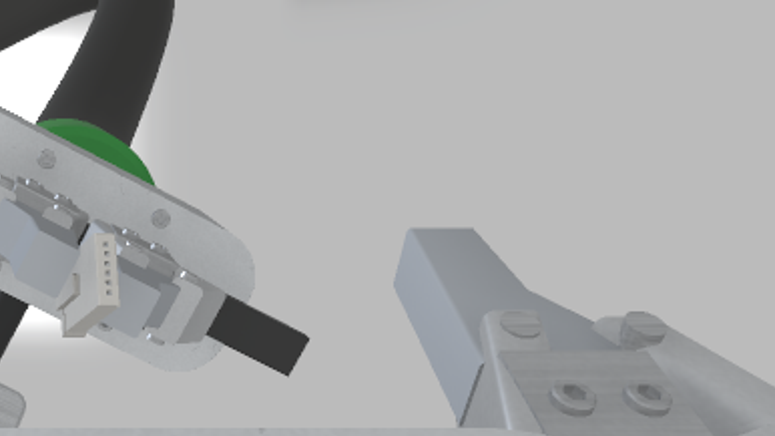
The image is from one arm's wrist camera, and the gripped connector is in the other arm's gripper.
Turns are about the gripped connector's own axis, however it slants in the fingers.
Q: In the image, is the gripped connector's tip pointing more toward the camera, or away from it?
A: toward
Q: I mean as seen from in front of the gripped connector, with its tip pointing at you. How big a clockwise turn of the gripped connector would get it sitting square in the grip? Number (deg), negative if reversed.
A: 25
